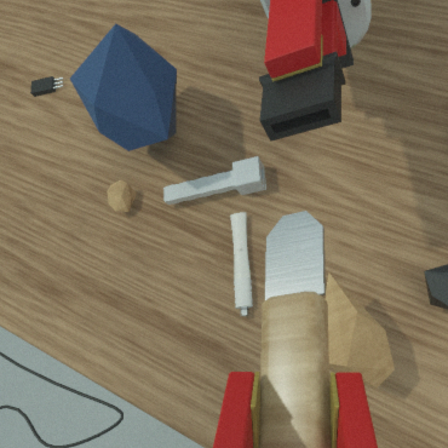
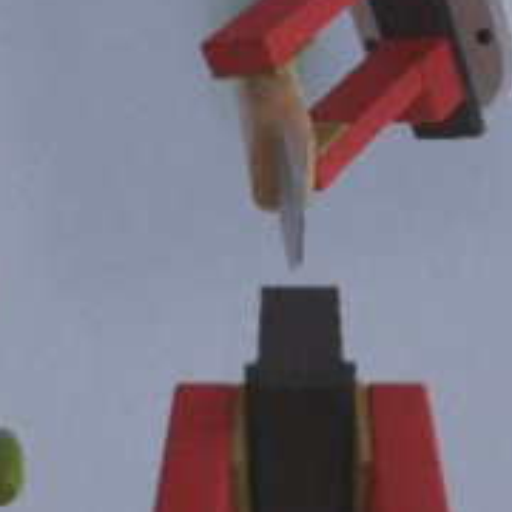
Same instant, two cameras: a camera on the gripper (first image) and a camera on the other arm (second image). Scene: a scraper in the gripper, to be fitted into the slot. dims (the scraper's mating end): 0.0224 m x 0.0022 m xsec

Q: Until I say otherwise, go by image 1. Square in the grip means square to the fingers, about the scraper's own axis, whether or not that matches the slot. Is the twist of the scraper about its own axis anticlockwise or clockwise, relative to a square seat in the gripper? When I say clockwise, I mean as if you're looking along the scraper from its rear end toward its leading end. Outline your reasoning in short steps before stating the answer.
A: Across its leading end, its midline runs from (283, 216) to (306, 211)
Square in the fingers, that would run from (282, 214) to (307, 214)
So it's rolled about 22° anticlockwise
So: anticlockwise

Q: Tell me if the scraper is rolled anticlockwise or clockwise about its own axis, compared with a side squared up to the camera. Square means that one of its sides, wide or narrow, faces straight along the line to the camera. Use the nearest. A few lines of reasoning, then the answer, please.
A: Across its leading end, its midline runs from (283, 216) to (306, 211)
Square to the camera, that would run from (282, 214) to (307, 214)
So it's rolled about 22° anticlockwise
So: anticlockwise

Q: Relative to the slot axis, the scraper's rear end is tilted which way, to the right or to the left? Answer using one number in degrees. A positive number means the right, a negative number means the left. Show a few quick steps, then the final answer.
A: Leading end at (294, 214)
50 mm back along its center line: (294, 340)
If it were straight, that would be at (288, 336)
The difference has a component of 6.6 px to the right
At about 2.93 px/mm, that's 6.6 / 2.93 = 2.3 mm
Its rear end leans asin(2.3 / 50) = 3° that way, so its leading end points to the left
So: 3

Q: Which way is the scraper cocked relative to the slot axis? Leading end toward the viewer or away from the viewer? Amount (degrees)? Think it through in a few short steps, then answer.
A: If it were straight, the scraper would be seen about 53° from end-on
It's seen about 58° from end-on
Its rear end leans 58 - 53 = 5° away from the viewer, so its leading end points toward the viewer
So: 5° toward

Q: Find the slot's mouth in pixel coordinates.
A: (300, 121)

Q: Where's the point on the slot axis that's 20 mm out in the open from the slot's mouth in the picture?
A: (298, 158)

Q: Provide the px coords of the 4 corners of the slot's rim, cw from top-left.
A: (270, 125), (327, 108), (331, 117), (274, 133)

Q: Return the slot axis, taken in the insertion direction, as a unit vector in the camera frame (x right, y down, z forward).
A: [0.06, -0.92, 0.39]

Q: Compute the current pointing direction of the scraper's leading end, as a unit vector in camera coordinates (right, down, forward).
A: [0.01, -0.95, 0.30]

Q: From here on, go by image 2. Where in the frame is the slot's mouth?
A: (300, 373)

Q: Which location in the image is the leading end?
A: (300, 241)

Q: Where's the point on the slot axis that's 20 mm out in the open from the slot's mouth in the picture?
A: (299, 310)

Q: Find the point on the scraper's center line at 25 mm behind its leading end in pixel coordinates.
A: (288, 188)

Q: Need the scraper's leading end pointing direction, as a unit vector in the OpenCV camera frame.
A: [0.08, 0.50, -0.86]

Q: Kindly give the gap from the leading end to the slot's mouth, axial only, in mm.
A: 47.3

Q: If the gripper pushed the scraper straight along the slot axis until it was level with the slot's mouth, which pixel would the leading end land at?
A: (301, 375)

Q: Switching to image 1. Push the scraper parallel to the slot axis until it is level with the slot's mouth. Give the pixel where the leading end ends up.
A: (299, 121)

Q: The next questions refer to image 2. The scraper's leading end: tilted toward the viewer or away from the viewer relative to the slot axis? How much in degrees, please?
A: 0°
